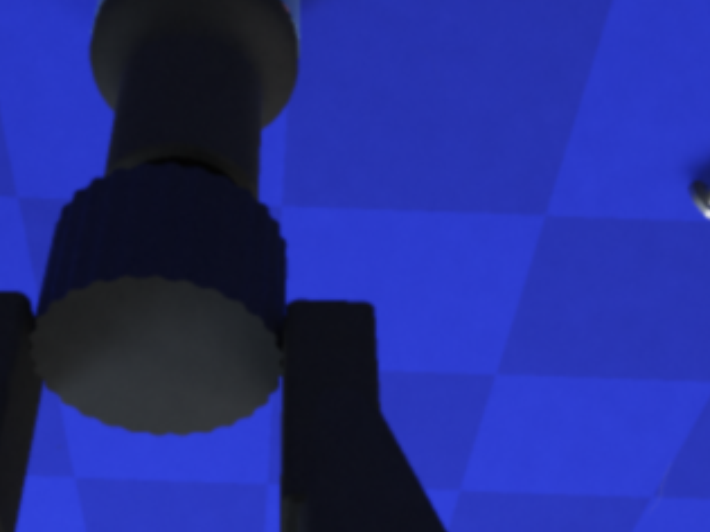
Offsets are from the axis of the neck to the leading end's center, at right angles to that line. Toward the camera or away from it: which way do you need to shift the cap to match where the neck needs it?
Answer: Away
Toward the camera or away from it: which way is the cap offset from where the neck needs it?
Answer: Toward
